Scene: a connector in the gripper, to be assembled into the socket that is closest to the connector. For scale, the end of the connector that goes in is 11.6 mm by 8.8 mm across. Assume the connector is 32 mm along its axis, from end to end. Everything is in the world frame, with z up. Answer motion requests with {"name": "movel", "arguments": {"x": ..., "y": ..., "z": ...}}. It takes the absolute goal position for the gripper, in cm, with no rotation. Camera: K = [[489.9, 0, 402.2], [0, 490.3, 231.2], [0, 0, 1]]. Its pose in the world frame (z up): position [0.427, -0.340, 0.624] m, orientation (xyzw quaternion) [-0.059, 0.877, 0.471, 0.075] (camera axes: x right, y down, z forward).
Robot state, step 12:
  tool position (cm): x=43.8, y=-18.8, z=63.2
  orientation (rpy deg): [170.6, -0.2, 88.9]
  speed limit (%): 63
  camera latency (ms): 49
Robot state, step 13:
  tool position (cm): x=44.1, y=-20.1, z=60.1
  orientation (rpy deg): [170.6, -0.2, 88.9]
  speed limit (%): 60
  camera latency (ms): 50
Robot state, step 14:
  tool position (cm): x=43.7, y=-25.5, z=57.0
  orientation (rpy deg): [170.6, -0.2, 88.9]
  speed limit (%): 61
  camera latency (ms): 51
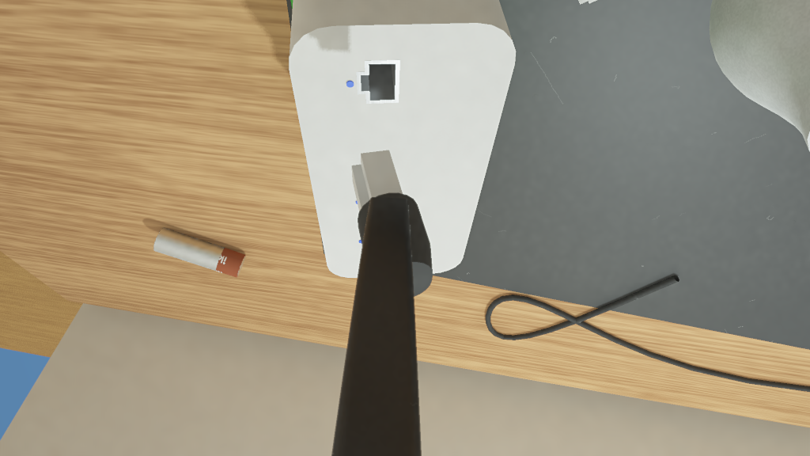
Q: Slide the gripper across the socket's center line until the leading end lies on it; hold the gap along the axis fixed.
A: {"name": "movel", "arguments": {"x": 43.4, "y": -25.8, "z": 56.9}}
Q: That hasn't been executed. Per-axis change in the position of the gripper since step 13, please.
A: x=-0.4, y=-5.4, z=-3.1
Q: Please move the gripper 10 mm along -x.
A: {"name": "movel", "arguments": {"x": 42.7, "y": -25.5, "z": 57.0}}
